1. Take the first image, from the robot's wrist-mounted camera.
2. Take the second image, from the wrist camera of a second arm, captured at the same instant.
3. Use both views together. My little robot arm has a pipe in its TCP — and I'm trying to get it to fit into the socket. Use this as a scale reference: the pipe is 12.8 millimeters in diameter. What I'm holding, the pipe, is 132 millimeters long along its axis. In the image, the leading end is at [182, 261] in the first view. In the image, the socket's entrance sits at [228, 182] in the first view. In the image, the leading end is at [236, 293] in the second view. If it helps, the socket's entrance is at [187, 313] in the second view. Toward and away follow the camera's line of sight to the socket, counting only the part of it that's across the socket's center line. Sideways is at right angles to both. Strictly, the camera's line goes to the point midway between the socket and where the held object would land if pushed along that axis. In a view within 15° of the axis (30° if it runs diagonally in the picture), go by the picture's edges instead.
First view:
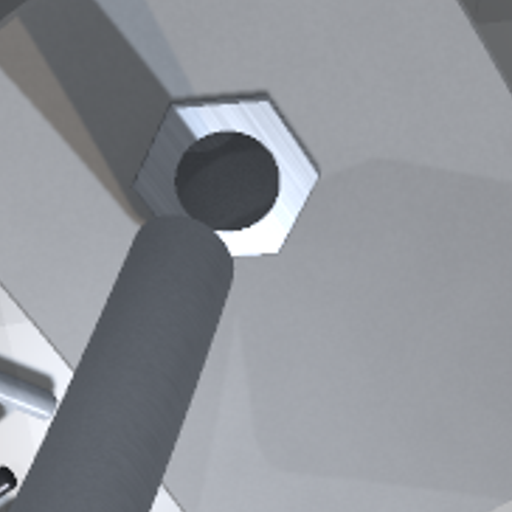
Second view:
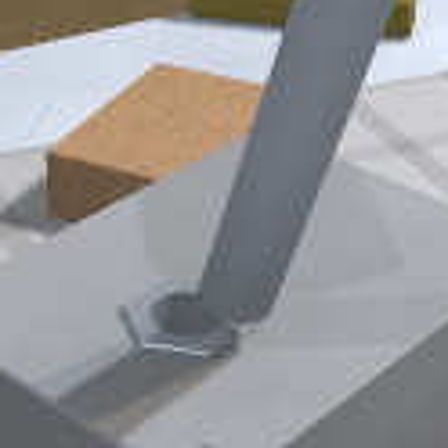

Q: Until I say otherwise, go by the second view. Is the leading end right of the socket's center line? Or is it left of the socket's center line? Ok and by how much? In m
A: Right, 0.0083 m

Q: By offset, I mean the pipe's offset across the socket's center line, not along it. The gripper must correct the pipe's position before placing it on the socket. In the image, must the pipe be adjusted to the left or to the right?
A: To the left
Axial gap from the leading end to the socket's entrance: 0.0077 m
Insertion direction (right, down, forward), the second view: [0.01, 0.90, 0.43]

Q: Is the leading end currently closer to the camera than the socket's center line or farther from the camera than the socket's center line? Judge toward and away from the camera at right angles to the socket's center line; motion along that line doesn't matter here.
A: Closer

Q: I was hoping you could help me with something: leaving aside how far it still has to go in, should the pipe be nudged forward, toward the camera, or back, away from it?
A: back
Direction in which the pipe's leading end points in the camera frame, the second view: [-0.16, 0.71, 0.69]
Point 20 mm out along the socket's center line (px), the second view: [188, 214]
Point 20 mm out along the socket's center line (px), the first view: [259, 260]

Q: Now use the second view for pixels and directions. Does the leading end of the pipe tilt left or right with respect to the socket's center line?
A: Left

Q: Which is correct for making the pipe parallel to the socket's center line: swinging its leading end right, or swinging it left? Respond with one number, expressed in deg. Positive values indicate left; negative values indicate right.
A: -11.3
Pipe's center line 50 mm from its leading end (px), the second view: [313, 84]

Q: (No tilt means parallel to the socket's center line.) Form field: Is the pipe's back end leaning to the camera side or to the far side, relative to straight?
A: The back end leans 18.3° to the camera side.

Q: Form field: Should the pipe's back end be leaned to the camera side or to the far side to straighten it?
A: The back end should be leaned 18.3° to the far side.
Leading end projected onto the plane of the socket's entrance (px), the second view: [235, 331]
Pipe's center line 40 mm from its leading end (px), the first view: [94, 480]
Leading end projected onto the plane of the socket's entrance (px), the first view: [173, 232]
